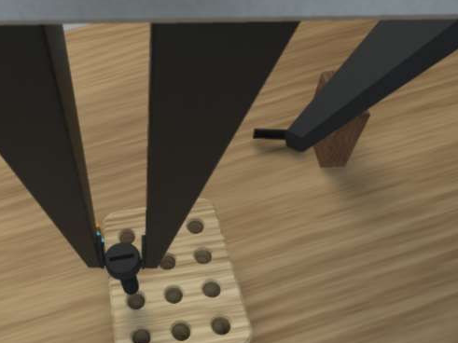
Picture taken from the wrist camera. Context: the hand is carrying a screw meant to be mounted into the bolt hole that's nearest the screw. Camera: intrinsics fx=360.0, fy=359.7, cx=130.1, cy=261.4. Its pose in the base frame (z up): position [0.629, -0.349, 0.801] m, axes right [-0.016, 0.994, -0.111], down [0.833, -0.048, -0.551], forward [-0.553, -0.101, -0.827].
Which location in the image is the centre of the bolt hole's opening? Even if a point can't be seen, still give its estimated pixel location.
(136, 300)
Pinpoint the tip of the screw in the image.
(131, 287)
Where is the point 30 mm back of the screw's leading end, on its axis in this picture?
(122, 259)
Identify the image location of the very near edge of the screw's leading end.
(132, 294)
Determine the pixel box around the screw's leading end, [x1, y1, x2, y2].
[123, 280, 139, 295]
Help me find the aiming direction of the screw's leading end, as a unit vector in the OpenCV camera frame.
[0.12, 0.45, 0.89]
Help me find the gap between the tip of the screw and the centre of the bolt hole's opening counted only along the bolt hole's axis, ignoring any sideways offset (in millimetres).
3.0 mm
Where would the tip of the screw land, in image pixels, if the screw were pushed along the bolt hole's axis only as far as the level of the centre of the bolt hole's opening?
(131, 290)
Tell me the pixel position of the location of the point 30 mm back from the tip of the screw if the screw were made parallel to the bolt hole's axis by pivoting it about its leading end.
(124, 257)
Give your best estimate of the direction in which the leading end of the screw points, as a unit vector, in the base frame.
[-0.12, 0.01, -0.99]
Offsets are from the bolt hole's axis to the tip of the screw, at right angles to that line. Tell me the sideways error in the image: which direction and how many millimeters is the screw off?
Left, 0.8 mm
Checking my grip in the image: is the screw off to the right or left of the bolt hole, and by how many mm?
Left, 0.8 mm
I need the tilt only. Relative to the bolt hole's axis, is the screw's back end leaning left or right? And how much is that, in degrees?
Left, 1.7°
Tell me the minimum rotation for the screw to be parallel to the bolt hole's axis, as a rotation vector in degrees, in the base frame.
[-1, -2, 0]
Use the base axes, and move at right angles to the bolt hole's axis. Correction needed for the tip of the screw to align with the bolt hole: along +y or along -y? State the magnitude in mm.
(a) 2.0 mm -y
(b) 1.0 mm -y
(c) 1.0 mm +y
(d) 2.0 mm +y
d
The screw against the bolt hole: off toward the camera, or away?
away
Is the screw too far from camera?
Yes
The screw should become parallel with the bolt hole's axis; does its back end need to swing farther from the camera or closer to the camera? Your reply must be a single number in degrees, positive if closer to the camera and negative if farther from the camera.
-1.7
